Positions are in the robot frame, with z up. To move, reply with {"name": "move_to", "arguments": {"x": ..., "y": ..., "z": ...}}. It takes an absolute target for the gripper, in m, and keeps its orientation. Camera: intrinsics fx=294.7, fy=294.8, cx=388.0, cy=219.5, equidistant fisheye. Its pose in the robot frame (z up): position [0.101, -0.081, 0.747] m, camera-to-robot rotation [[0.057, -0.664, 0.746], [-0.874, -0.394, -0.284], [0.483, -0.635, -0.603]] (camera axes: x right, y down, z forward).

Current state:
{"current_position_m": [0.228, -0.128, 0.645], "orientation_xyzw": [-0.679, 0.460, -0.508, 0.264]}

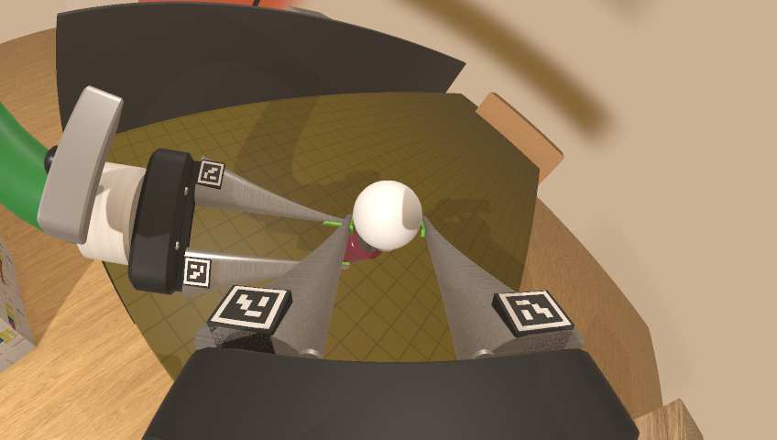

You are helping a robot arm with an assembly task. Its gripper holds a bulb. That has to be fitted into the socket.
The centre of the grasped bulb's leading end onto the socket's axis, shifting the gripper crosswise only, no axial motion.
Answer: {"name": "move_to", "arguments": {"x": 0.230, "y": -0.124, "z": 0.647}}
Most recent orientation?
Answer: [-0.679, 0.460, -0.508, 0.264]
